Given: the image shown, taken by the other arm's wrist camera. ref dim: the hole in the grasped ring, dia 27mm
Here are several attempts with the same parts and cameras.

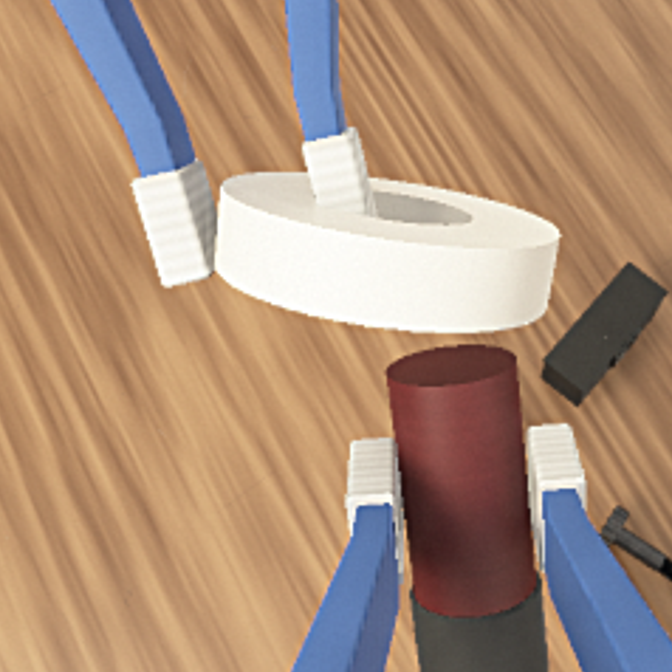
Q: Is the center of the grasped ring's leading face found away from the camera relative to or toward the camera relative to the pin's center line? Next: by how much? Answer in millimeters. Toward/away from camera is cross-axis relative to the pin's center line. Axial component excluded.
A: Away, 5.2 mm

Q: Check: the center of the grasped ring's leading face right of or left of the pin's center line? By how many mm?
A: Left, 9.7 mm

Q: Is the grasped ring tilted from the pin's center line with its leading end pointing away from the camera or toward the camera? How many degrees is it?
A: Away, 2 deg

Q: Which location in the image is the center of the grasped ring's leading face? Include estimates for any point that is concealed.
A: [384, 281]

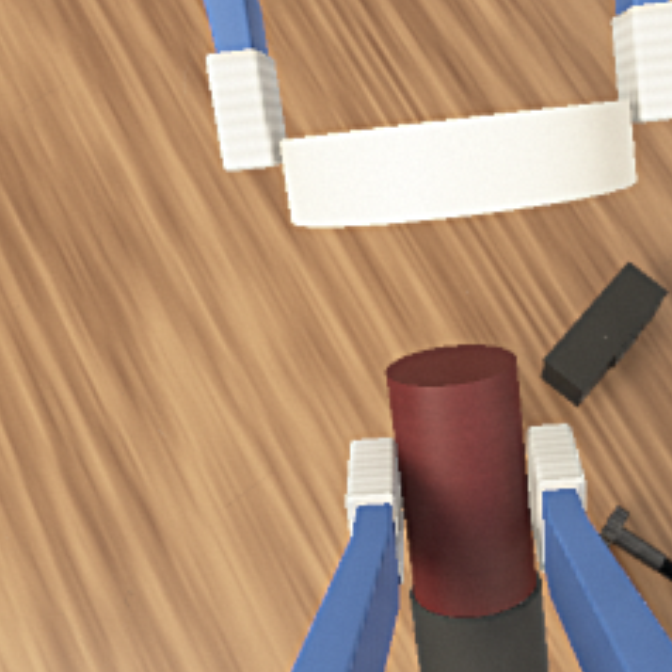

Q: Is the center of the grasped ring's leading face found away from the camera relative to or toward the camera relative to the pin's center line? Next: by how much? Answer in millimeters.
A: Away, 0.9 mm

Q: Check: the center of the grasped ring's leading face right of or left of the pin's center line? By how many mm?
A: Right, 5.1 mm

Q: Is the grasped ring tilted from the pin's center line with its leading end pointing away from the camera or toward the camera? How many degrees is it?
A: Toward, 4 deg

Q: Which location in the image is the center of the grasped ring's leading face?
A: [464, 201]

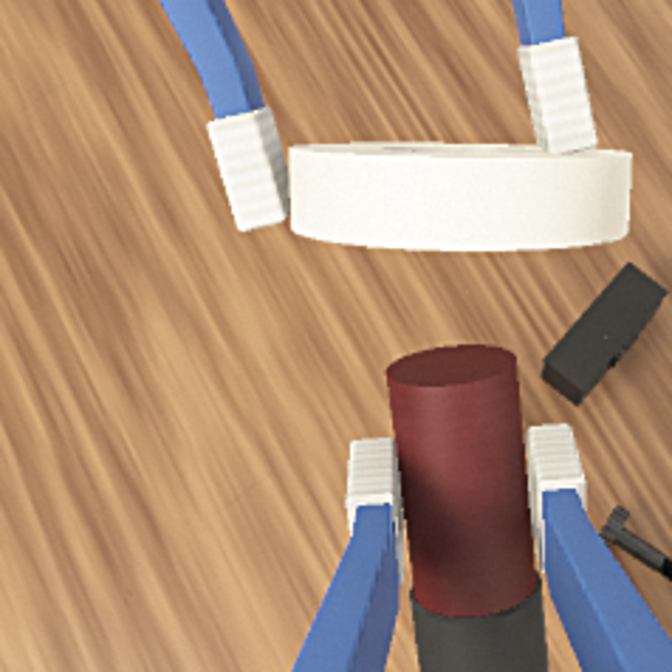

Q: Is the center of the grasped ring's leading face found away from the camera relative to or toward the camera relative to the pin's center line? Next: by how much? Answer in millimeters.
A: Away, 4.2 mm

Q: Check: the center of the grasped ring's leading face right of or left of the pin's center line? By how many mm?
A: Right, 4.0 mm

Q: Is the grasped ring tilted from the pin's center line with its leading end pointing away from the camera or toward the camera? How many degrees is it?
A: Toward, 3 deg

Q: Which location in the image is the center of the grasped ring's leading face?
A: [460, 228]

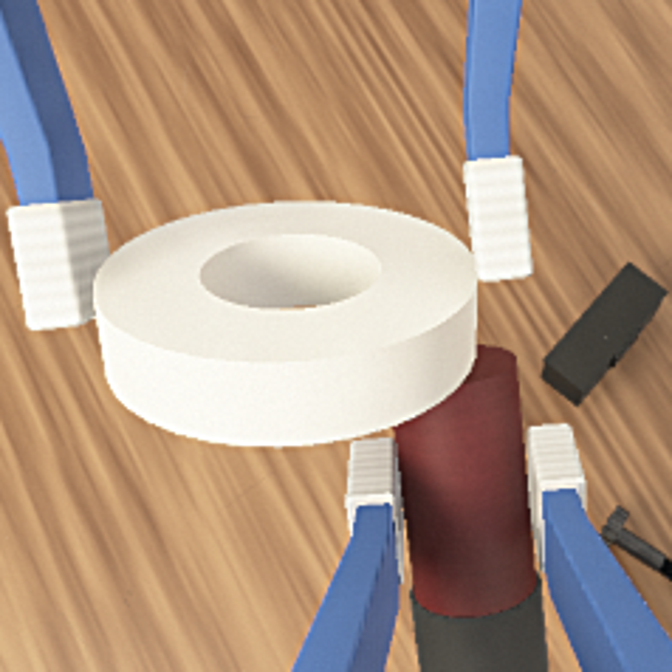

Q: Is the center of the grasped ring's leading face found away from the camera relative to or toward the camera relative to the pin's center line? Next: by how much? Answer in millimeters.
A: Toward, 9.8 mm

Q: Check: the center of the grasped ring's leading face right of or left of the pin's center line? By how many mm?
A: Left, 24.6 mm

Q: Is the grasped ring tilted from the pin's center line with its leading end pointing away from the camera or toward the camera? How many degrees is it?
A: Away, 13 deg

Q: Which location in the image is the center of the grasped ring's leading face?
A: [296, 345]

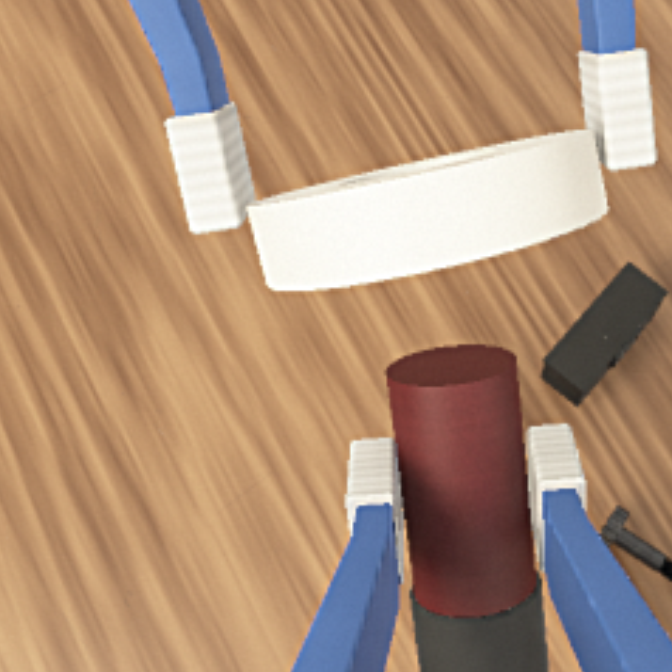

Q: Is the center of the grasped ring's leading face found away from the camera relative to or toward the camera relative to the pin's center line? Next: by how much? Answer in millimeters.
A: Toward, 1.9 mm

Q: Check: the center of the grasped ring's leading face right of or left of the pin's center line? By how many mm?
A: 0.0 mm

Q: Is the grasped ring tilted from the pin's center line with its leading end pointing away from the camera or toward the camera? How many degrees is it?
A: Toward, 4 deg

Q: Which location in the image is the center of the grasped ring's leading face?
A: [438, 245]

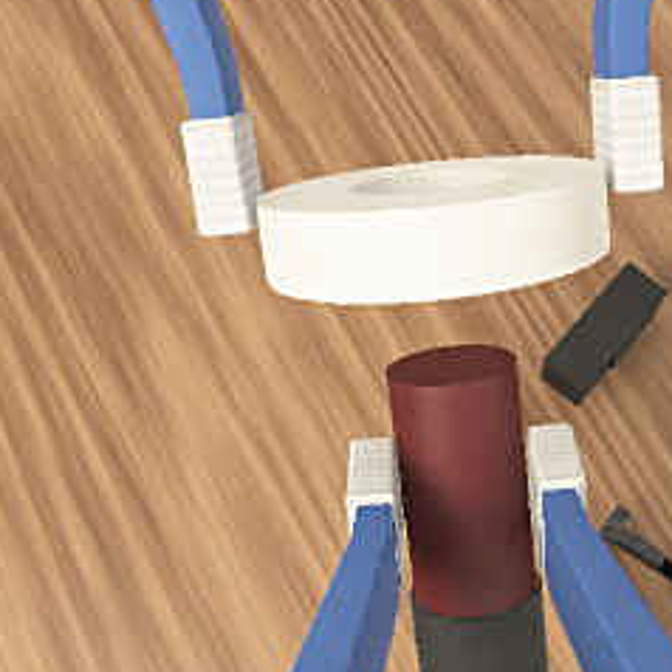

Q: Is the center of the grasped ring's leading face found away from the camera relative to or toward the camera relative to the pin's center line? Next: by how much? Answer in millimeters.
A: 0.0 mm

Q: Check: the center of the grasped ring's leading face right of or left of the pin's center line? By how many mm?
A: 0.0 mm

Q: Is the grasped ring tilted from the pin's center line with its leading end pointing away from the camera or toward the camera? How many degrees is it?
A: 0 deg

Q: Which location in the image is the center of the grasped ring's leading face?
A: [439, 259]

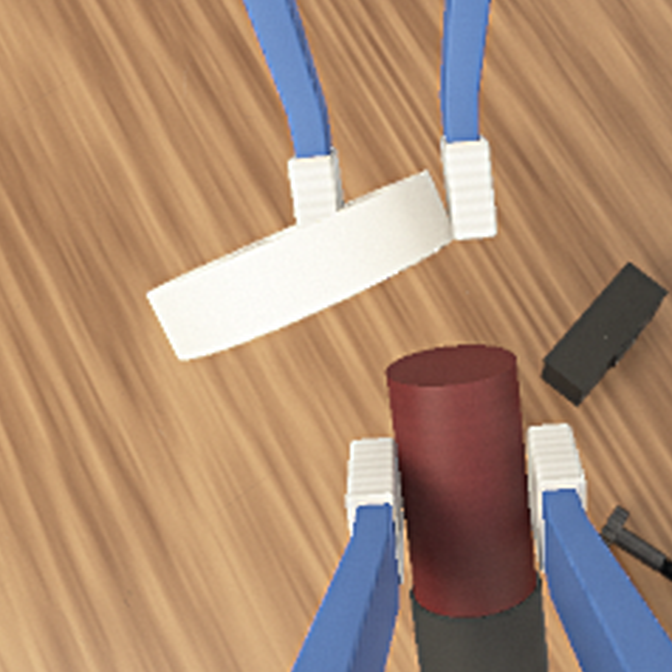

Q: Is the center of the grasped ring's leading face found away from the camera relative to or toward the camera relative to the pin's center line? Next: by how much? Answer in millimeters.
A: Away, 24.8 mm

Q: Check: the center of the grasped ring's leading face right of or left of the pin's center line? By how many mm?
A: Left, 21.8 mm

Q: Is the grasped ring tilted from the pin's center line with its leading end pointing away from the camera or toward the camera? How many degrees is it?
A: Toward, 6 deg

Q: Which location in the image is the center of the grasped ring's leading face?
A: [319, 294]

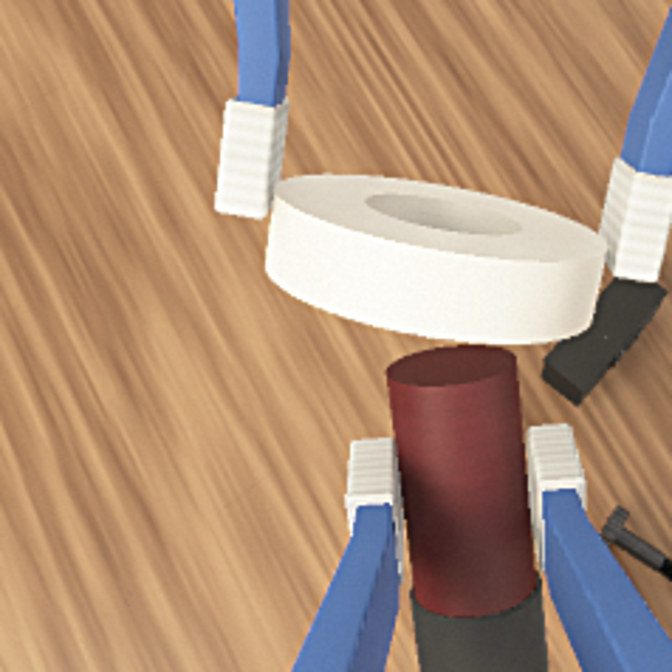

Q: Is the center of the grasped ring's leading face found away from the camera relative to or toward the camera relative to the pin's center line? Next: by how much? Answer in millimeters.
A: Away, 5.0 mm

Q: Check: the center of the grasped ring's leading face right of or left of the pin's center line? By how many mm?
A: Left, 2.0 mm

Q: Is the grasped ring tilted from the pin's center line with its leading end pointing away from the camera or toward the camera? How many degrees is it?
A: Away, 2 deg

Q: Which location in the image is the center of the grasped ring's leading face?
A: [431, 287]
